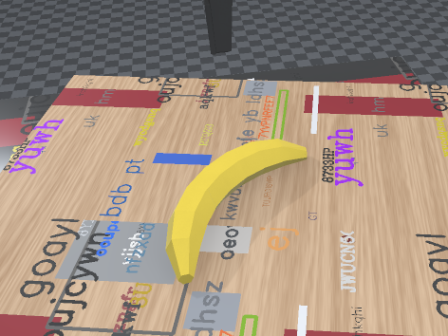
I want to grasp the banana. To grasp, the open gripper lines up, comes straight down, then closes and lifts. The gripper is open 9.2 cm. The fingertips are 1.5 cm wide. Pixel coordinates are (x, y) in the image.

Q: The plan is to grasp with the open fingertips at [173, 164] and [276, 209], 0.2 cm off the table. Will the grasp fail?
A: No
